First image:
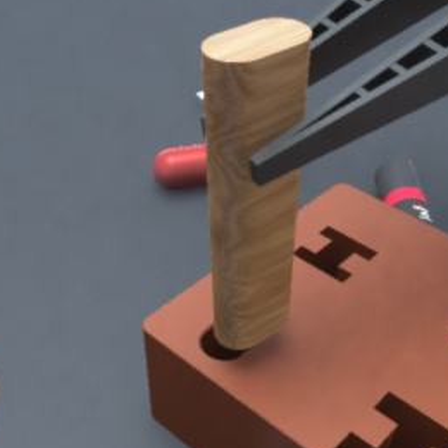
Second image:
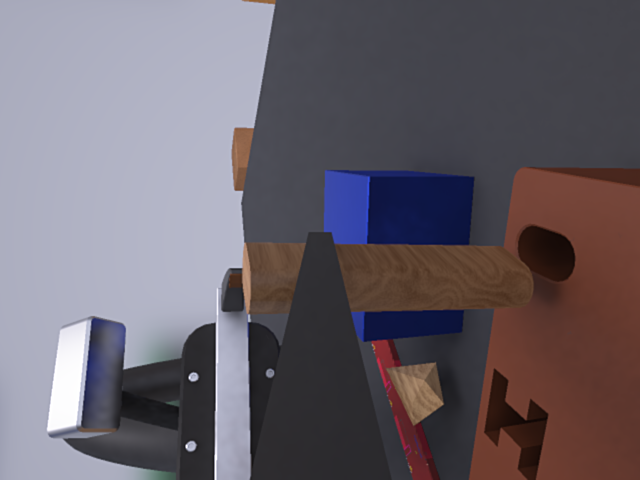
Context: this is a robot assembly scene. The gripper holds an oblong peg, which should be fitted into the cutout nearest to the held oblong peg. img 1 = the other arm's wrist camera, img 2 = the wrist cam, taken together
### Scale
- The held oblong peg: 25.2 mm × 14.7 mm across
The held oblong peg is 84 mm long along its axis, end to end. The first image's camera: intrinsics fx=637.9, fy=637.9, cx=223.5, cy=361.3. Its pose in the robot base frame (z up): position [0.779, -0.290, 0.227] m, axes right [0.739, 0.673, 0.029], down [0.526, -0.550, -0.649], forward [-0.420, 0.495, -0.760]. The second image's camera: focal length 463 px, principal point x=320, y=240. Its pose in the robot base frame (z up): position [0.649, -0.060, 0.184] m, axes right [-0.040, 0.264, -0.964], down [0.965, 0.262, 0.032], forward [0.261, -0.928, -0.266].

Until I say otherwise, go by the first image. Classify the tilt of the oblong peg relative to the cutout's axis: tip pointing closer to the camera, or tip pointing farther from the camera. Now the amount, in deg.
0°
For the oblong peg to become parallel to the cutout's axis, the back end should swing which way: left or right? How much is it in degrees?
Right, 3°
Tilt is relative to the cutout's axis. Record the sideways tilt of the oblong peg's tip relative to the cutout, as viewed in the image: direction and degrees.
Right, 3°
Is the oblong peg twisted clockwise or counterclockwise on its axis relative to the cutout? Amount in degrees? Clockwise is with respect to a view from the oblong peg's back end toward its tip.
Clockwise, 10°
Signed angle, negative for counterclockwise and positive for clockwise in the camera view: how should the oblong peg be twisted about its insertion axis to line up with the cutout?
-10°
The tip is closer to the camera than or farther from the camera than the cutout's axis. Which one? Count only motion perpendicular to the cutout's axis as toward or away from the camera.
Closer
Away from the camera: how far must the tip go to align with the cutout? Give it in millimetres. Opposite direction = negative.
5.9
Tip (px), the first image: x=252, y=323
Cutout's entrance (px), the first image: x=234, y=332
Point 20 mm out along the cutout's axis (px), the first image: x=237, y=287
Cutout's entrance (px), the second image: x=542, y=252
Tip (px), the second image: x=507, y=275
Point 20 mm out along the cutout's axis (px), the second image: x=489, y=255
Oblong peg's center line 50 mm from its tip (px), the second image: x=362, y=276
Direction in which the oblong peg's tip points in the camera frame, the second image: [0.97, 0.02, 0.25]
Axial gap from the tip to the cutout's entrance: 10.8 mm
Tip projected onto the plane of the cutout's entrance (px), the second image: x=535, y=274
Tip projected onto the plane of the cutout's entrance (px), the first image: x=249, y=347
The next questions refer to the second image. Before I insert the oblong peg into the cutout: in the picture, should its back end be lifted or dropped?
Dropped
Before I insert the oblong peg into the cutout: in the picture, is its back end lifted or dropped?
Lifted
